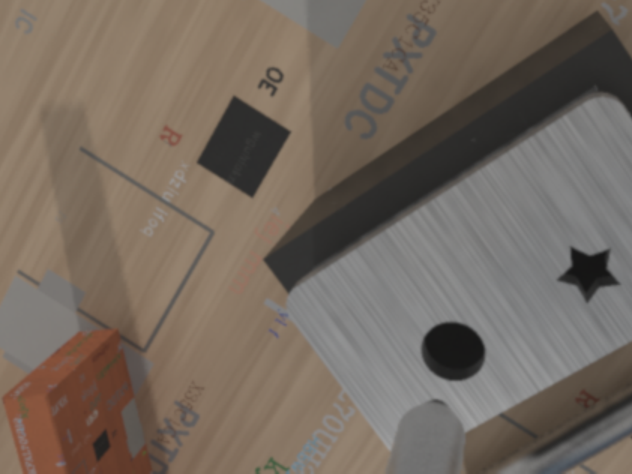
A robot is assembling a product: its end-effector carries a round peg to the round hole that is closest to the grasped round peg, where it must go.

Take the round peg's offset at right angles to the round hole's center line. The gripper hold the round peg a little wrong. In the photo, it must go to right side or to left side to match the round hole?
Right side
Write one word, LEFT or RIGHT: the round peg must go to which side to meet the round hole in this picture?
RIGHT
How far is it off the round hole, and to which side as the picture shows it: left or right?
1 mm to the left
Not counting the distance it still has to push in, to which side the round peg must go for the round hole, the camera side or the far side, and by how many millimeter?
To the camera side, 1 mm.
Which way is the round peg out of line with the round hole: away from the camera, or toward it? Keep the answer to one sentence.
It is out of line away from the camera.
